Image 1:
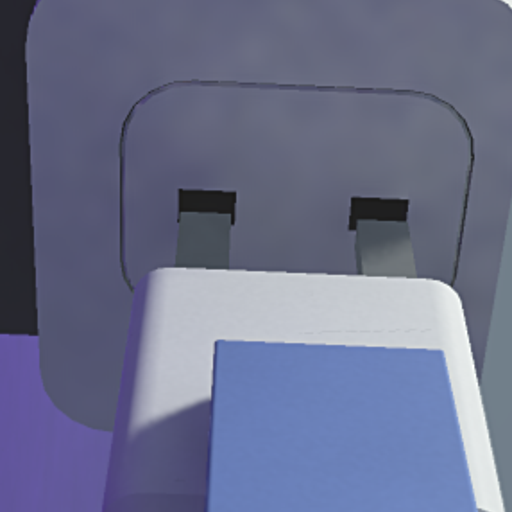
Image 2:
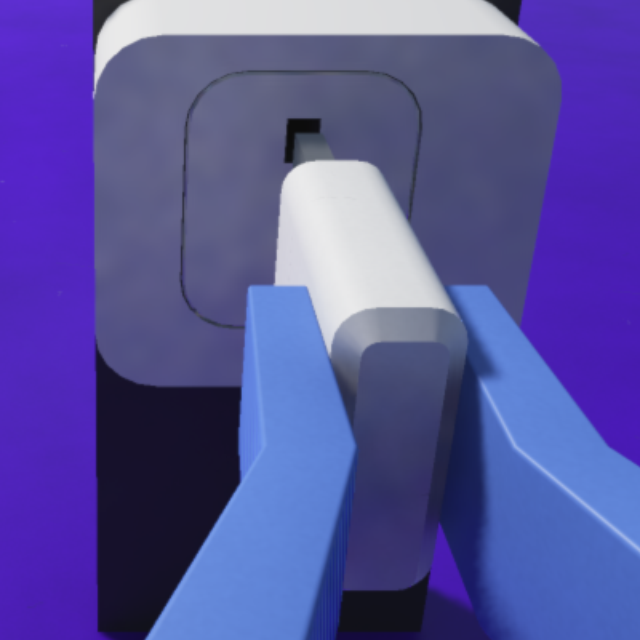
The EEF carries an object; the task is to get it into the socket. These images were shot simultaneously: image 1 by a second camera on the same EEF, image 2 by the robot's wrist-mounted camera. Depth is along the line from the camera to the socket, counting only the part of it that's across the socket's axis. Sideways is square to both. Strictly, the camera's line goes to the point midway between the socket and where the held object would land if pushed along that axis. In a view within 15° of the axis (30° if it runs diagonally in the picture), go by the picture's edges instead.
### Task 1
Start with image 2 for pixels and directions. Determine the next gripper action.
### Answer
It's lined up and straight, so push it straight in.
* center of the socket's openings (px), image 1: [292, 211]
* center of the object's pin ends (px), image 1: [293, 228]
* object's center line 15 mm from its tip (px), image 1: [295, 296]
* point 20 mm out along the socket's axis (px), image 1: [295, 300]
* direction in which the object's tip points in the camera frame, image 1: [0.02, -0.53, 0.85]
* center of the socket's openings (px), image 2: [297, 206]
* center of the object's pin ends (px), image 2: [301, 218]
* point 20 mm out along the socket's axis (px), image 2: [319, 269]
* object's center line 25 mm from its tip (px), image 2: [331, 304]
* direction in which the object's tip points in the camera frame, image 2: [0.00, -0.42, 0.91]
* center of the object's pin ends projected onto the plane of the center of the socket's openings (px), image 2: [297, 206]
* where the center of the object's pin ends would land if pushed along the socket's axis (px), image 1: [292, 211]
